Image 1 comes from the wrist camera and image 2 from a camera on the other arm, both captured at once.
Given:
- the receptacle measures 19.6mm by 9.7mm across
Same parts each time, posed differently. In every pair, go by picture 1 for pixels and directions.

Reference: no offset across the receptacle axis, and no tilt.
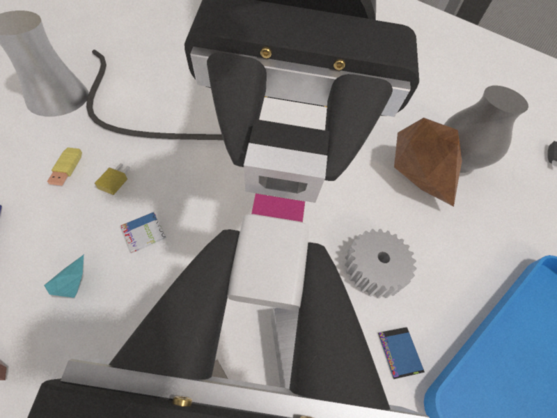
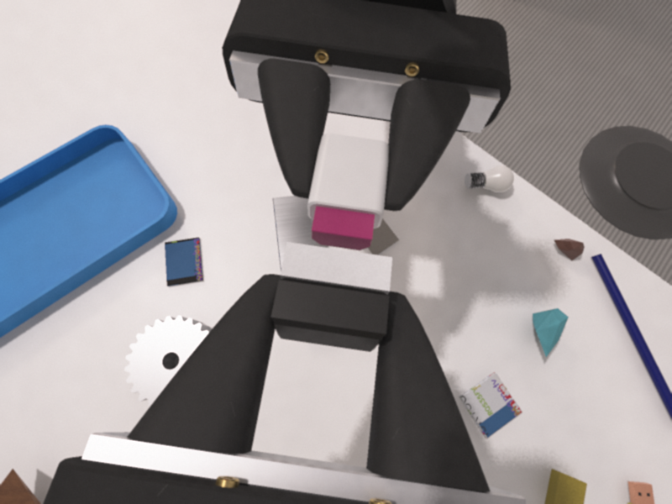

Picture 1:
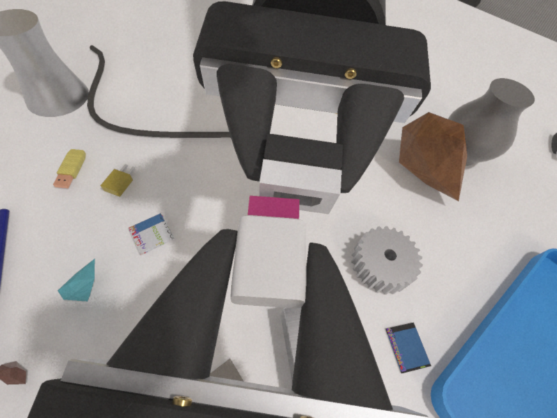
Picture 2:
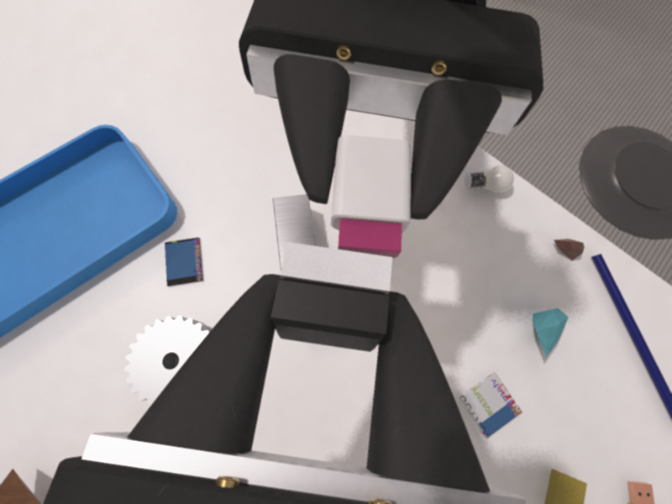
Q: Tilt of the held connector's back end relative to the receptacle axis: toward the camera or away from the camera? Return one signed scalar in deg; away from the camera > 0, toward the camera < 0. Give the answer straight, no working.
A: -7

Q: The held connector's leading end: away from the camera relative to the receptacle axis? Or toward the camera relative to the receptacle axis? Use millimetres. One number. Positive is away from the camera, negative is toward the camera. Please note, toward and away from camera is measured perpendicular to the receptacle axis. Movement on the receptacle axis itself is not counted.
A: -2.4
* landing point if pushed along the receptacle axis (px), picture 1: [275, 194]

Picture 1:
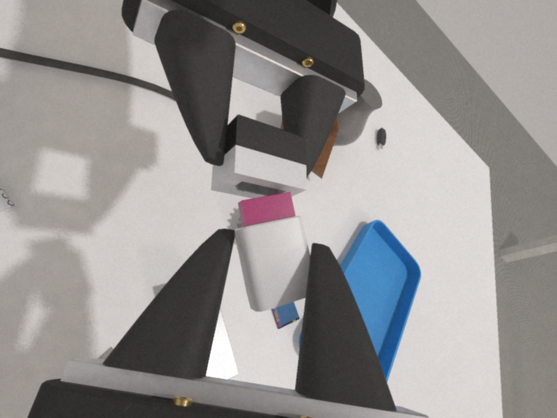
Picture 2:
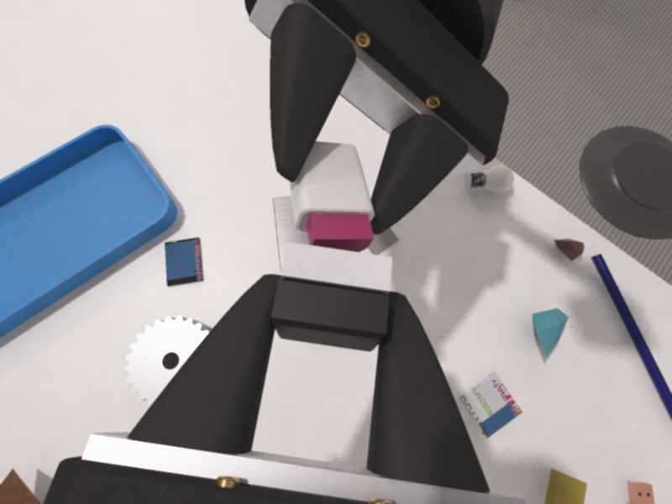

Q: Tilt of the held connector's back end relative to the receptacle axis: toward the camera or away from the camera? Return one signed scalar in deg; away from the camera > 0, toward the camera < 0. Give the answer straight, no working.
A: 13

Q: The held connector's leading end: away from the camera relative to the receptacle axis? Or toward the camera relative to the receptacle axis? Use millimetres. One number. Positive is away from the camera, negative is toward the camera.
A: -3.2
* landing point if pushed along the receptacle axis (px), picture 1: [262, 187]

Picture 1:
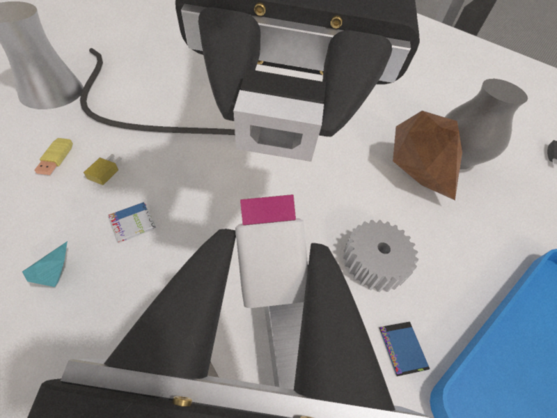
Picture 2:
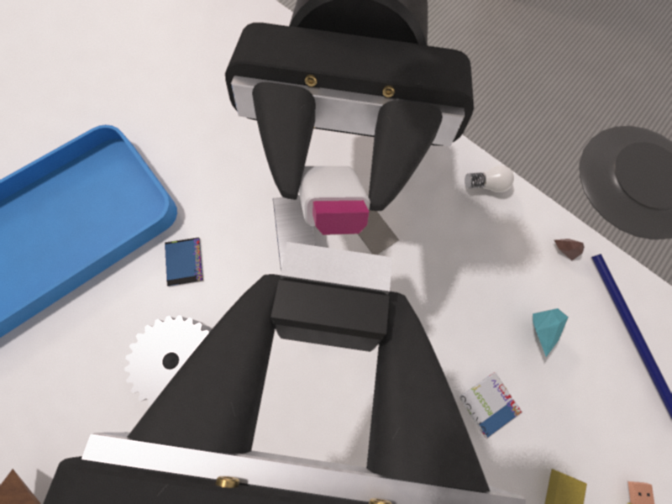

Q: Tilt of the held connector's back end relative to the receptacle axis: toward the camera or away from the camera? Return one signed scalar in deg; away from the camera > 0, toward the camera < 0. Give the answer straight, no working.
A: 30

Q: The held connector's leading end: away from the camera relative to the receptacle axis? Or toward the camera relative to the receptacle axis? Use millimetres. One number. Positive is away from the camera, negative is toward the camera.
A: 10.0
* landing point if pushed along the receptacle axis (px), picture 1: [275, 154]

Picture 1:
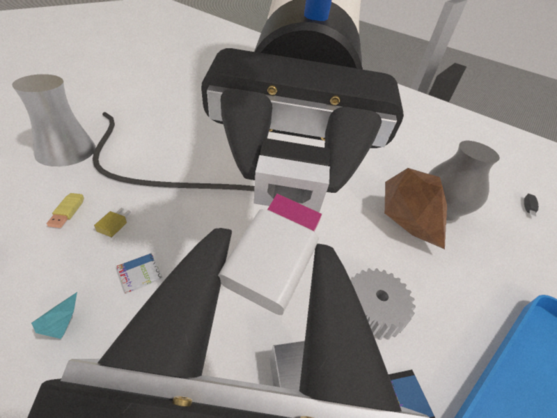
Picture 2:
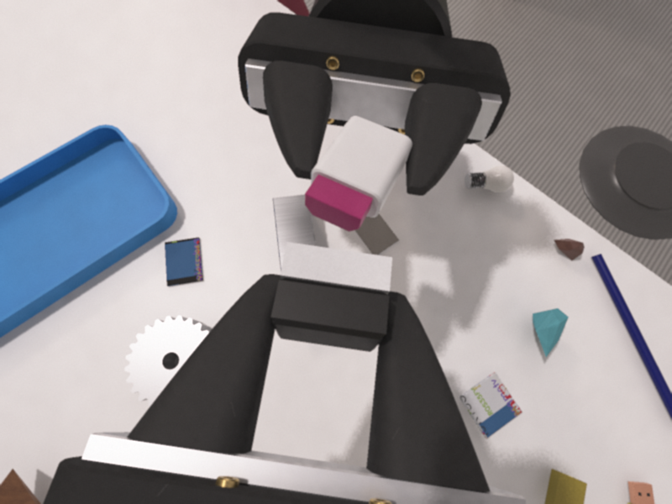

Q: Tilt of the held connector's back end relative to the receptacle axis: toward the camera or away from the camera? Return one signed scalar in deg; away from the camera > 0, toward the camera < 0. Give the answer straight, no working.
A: 4

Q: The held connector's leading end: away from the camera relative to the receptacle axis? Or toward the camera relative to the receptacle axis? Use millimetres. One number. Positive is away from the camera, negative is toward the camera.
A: -6.5
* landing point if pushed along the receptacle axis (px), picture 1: [300, 185]

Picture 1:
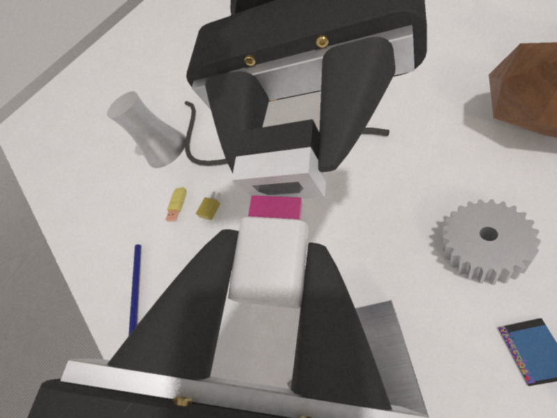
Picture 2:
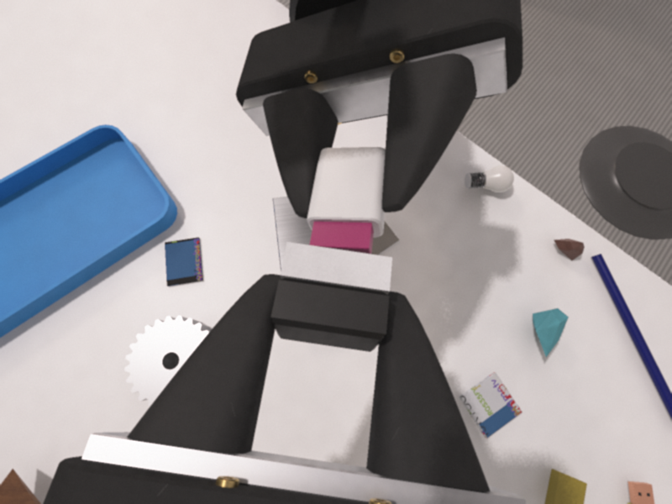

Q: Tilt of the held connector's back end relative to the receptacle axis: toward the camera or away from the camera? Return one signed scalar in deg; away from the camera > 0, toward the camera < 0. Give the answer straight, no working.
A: 0

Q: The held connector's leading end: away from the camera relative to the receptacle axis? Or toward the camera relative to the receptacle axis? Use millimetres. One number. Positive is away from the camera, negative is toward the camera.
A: 1.9
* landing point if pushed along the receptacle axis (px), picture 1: [279, 191]
